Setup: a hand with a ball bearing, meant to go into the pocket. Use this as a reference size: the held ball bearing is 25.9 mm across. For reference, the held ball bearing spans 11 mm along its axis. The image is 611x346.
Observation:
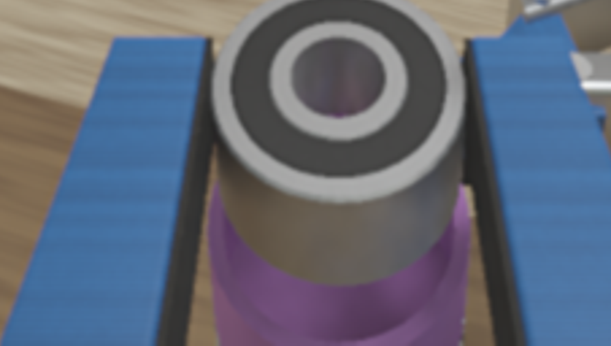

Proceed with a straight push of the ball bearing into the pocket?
No. Shift the ball bearing 2 mm away from the camera. Then slide it straight in.

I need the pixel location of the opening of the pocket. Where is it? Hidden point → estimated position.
(338, 211)

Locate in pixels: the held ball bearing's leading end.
(338, 155)

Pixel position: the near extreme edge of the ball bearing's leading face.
(339, 285)

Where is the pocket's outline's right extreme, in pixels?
(453, 212)

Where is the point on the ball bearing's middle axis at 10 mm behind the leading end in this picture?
(338, 85)

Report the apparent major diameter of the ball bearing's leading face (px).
245 px

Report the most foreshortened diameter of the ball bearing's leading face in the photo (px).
228 px

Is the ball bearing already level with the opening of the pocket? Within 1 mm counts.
No

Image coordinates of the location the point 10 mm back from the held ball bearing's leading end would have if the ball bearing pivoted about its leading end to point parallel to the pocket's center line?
(338, 85)

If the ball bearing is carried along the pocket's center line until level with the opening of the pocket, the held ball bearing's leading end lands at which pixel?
(339, 227)
